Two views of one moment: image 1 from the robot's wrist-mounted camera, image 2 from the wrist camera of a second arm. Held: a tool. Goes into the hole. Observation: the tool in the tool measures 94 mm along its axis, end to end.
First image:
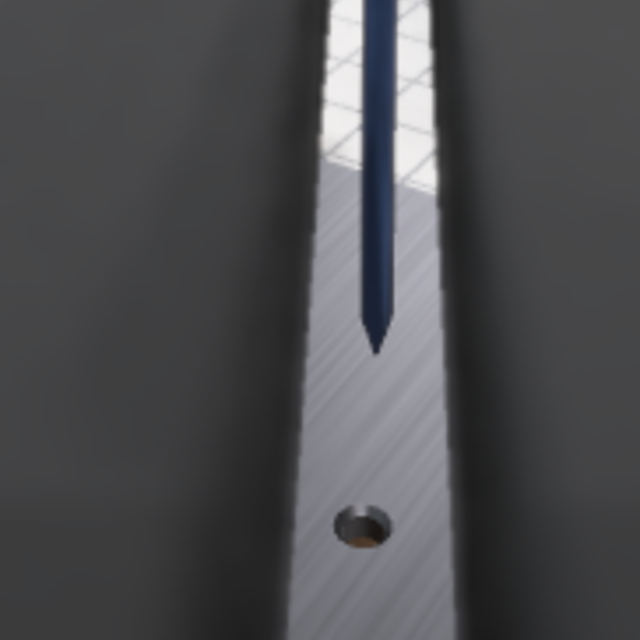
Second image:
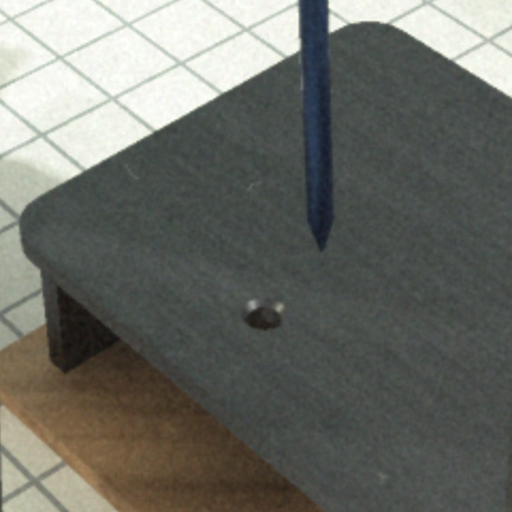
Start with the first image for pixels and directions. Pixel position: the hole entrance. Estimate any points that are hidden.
(362, 526)

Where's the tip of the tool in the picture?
(376, 354)

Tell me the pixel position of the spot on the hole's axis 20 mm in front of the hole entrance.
(365, 316)

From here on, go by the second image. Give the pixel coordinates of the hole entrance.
(264, 314)

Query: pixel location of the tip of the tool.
(321, 250)

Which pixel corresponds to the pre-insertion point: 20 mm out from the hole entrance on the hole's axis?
(268, 169)

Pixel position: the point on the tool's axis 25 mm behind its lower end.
(314, 40)

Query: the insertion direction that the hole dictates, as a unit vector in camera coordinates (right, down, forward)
[0.03, 0.66, 0.75]

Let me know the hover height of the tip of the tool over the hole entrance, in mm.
12 mm

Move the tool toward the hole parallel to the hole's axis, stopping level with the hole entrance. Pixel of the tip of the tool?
(316, 333)

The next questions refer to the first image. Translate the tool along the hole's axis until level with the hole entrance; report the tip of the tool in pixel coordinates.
(374, 472)

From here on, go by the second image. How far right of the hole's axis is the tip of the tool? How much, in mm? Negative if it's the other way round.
6

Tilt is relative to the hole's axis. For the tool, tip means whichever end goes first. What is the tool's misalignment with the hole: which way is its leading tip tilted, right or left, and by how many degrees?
Right, 4.1 degrees

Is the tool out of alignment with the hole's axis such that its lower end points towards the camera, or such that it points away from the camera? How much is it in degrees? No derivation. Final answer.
Towards, 1.3°

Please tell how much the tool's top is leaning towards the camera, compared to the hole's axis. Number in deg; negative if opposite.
-1.3

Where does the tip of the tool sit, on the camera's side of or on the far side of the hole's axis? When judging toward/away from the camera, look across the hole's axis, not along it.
Camera's side

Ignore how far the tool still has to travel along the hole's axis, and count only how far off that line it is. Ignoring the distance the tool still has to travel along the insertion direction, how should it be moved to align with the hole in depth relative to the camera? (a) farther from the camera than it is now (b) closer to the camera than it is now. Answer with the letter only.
a
